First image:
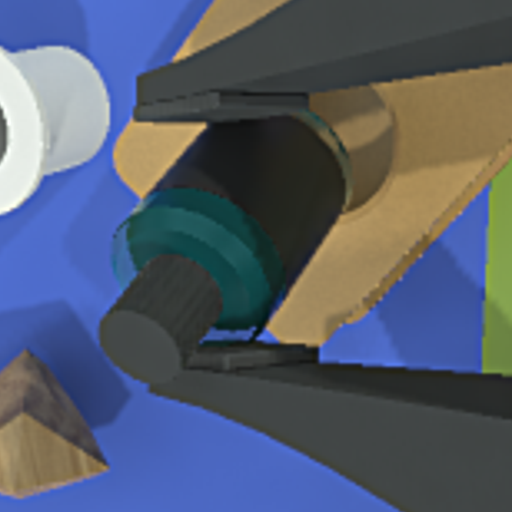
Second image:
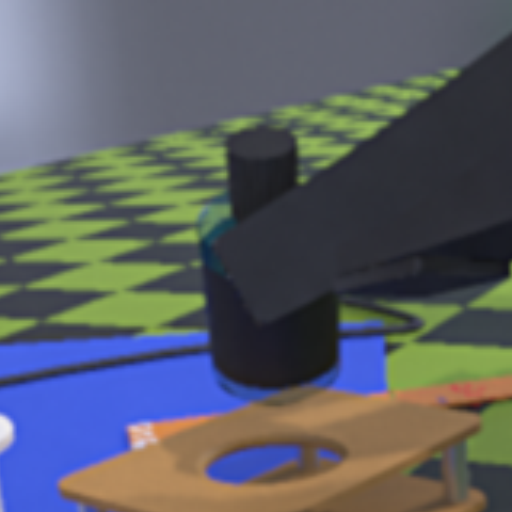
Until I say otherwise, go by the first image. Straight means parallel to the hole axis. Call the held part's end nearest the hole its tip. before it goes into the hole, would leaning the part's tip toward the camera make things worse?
yes
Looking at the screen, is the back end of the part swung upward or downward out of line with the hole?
downward
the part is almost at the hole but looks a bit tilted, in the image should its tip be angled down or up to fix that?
its tip should be angled down.
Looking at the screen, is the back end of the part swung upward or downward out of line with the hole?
downward
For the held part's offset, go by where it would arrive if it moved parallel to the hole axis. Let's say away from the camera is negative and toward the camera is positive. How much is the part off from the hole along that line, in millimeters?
+2.2 mm
